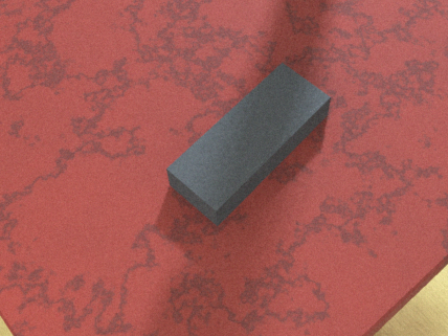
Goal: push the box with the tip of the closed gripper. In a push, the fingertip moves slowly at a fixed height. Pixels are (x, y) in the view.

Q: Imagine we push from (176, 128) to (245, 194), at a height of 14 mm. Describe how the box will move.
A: It slides, and turns counterclockwise by about 45° (seen from above).
